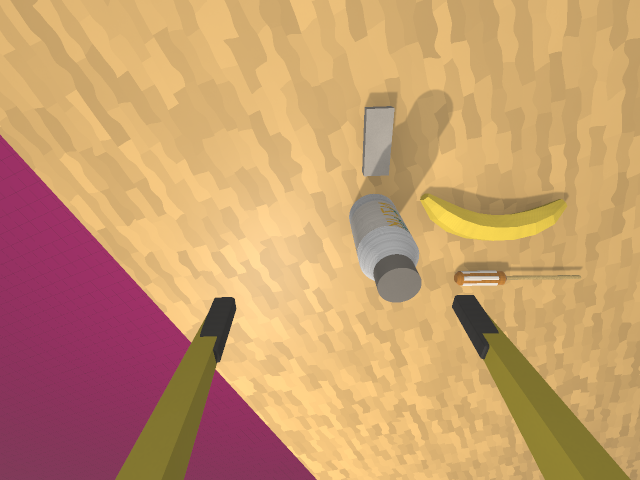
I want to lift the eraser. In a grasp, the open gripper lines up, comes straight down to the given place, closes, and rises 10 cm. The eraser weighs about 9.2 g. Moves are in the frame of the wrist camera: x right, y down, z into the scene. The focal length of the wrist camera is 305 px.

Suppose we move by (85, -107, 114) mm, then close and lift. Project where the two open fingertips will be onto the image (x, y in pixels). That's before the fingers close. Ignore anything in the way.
(383, 136) and (496, 137)

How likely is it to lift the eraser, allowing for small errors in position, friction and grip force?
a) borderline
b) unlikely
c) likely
b

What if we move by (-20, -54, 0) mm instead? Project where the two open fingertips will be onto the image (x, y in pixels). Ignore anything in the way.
(188, 171) and (405, 170)

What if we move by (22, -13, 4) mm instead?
(290, 271) and (500, 269)

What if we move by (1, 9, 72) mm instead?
(268, 294) and (406, 292)
